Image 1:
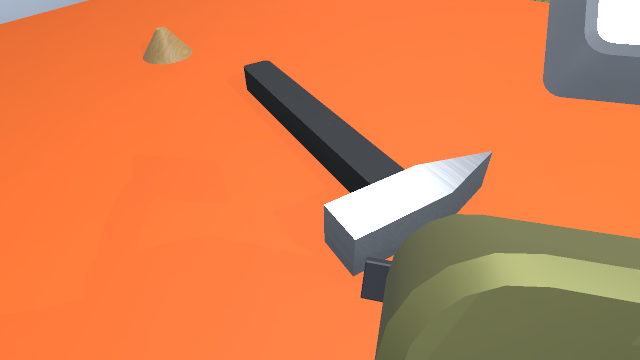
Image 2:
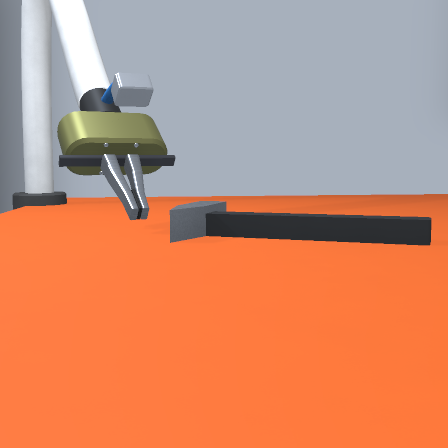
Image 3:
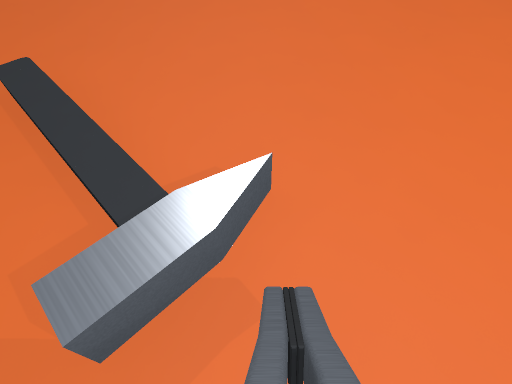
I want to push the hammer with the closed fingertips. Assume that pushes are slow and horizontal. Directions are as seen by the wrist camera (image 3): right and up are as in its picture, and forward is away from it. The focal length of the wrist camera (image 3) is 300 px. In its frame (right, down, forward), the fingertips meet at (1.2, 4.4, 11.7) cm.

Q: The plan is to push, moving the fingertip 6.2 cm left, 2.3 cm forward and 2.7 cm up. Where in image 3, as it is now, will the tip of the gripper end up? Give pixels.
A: (149, 228)

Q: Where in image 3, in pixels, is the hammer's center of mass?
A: (153, 233)

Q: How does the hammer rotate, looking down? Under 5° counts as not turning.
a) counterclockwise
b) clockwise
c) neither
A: c
